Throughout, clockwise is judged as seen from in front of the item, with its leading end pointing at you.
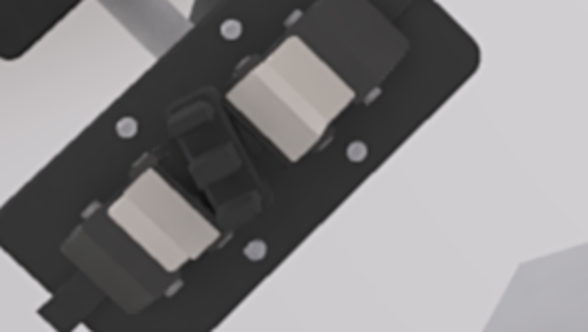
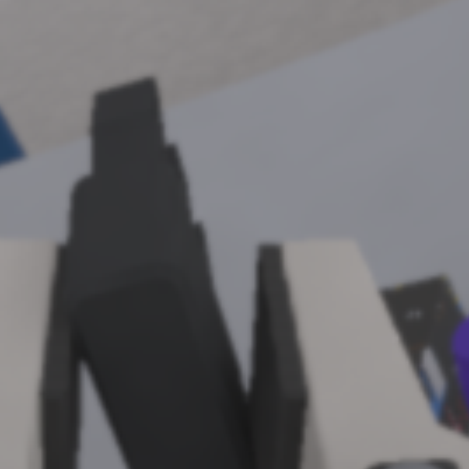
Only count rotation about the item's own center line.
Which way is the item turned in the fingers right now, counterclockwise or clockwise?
clockwise
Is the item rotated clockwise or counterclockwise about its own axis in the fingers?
clockwise
